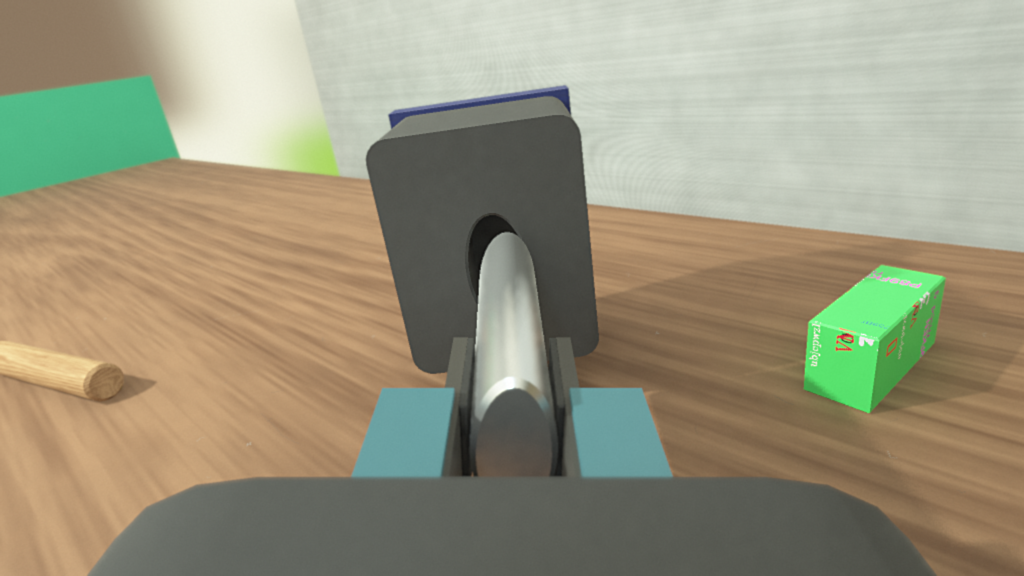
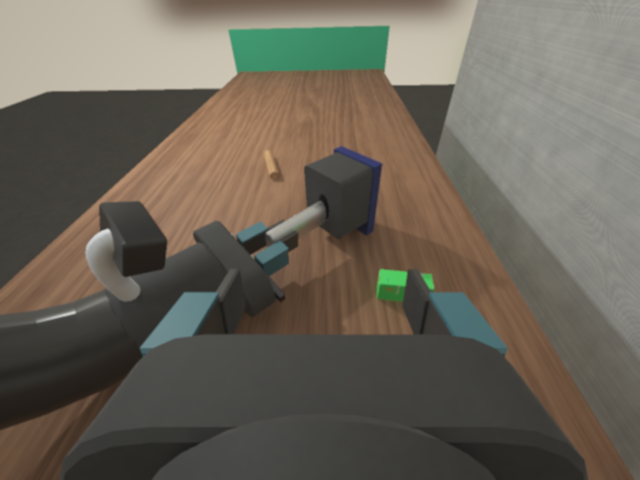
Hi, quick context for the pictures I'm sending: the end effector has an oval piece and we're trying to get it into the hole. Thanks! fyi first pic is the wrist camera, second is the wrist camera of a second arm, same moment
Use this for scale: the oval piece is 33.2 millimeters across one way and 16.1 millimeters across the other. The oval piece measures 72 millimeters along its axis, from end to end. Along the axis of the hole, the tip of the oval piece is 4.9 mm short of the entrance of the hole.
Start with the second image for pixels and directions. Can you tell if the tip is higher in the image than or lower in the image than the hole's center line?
Lower
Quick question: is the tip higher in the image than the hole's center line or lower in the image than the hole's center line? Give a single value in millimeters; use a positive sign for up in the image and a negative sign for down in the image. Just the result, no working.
-3.3
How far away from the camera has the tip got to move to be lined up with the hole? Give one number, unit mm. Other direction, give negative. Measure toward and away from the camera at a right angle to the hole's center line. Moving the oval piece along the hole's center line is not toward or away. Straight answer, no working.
0.1
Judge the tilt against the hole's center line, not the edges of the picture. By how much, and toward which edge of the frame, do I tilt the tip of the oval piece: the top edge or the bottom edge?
3° toward the bottom edge
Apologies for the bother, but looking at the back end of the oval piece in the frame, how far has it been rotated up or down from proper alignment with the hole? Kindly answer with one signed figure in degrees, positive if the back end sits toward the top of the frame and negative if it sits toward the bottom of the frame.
-3°
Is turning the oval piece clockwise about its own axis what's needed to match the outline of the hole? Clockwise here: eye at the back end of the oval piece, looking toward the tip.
No
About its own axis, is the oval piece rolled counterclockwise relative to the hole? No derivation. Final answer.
No
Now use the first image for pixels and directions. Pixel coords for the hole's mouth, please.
[498, 271]
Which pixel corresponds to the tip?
[507, 284]
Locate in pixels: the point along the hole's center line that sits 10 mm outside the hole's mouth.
[497, 285]
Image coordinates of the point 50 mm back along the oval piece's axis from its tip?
[511, 385]
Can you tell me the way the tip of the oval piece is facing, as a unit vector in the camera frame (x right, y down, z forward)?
[-0.02, -0.44, 0.90]
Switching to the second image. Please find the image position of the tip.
[321, 212]
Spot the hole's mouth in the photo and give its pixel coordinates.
[323, 208]
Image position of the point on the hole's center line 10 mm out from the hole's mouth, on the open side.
[316, 211]
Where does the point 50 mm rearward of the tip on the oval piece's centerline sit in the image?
[286, 234]
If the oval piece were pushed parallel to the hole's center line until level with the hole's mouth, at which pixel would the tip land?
[324, 210]
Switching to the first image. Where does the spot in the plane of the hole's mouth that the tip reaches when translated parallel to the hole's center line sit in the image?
[507, 277]
